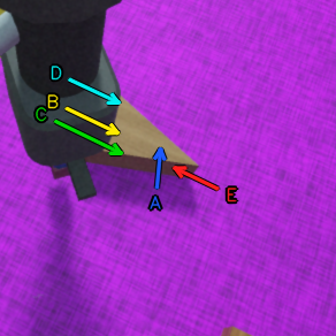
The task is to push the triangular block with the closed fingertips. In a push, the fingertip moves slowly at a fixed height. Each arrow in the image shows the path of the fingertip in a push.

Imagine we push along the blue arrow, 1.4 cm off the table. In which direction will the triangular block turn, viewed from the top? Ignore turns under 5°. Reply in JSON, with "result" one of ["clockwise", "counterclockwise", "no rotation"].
{"result": "counterclockwise"}
